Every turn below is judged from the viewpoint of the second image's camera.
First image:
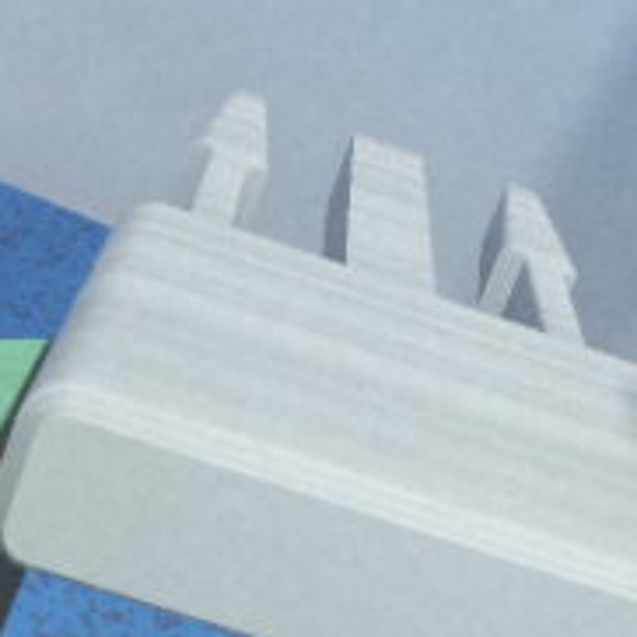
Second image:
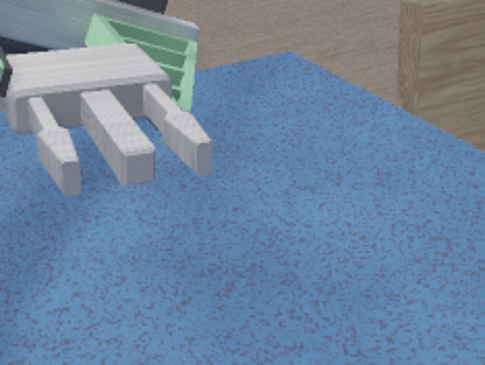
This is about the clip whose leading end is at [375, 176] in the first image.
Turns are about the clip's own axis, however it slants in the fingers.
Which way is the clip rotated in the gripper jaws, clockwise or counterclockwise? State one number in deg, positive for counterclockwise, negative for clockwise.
+20
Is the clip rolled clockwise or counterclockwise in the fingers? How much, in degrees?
counterclockwise, 20 deg
